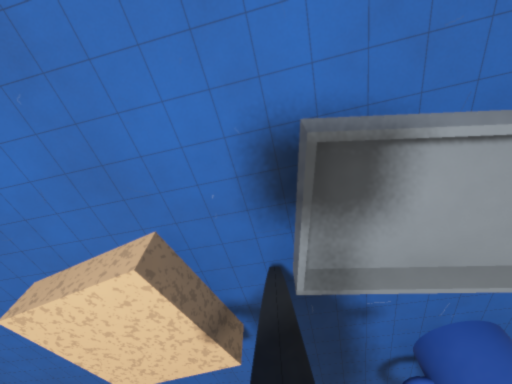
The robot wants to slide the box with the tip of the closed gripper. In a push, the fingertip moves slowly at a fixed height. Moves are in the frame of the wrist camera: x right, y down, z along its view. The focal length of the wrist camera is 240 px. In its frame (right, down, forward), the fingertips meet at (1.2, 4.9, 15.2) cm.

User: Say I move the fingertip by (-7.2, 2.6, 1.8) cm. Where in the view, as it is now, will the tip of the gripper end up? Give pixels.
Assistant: (171, 297)

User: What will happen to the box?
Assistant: It slides along with almost no turn.
